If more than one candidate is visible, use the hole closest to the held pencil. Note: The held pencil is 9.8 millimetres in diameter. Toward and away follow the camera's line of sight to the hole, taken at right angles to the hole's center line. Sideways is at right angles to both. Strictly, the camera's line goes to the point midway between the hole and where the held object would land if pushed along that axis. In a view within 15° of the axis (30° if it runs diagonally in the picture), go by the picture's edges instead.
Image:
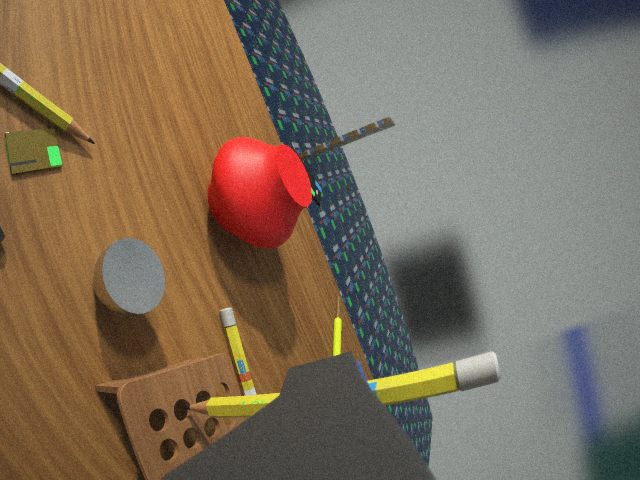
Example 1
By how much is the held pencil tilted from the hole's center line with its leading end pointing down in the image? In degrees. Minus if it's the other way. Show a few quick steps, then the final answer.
Leading end at (185, 407)
50 mm back along its center line: (265, 405)
If it were straight, that would be at (266, 409)
The difference has a component of 3.5 px up in the image
At about 2.45 px/mm, that's 3.5 / 2.45 = 1.4 mm
Its tail end leans asin(1.4 / 50) = 2° that way, so its leading end points down in the image
Final answer: 2

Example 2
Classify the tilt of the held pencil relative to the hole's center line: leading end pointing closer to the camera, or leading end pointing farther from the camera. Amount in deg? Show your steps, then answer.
Leading end at (185, 407)
50 mm back along its center line: (265, 405)
If it were straight, that would be at (266, 409)
The difference has a component of 1.1 px closer to the camera
At about 1.53 px/mm, that's 1.1 / 1.53 = 0.7 mm
Its tail end leans asin(0.7 / 50) = 1° that way, so its leading end points farther from the camera
Final answer: 1° farther

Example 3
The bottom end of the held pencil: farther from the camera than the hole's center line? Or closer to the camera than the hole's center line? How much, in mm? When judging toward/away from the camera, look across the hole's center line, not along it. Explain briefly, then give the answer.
Leading end at (185, 407), hole at (182, 410)
Gap along the axis ≈ 0.2 mm
Pushed straight in, it lands at (185, 407)
Its miss has a component of 2.3 px farther from the camera
Scale that way ≈ 1.57 px/mm
Offset = 2.3 / 1.57 = 1.5 mm
Final answer: 1.5 mm farther

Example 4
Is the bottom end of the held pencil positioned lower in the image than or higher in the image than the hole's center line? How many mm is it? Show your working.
Leading end at (185, 407), hole at (182, 410)
Gap along the axis ≈ 0.2 mm
Pushed straight in, it lands at (185, 407)
Its miss has a component of 2.9 px up in the image
Scale that way ≈ 1.99 px/mm
Offset = 2.9 / 1.99 = 1.5 mm
Final answer: 1.5 mm higher
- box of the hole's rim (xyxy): [173, 399, 191, 421]
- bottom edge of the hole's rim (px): (182, 421)
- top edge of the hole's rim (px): (182, 399)
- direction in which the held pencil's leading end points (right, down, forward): [-0.87, 0.31, 0.39]
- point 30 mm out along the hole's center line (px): (226, 412)
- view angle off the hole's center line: 39°
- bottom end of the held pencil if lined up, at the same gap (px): (183, 410)
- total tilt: 2°
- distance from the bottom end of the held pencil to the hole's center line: 2.1 mm
